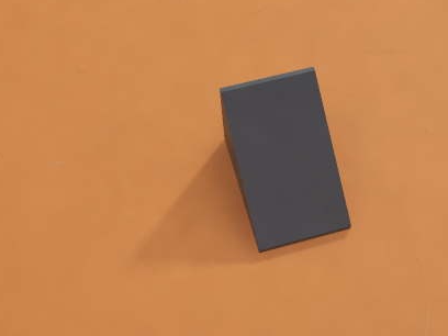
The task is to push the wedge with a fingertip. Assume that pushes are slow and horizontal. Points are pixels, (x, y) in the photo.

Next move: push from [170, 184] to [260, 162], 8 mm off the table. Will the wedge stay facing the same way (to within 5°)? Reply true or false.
true
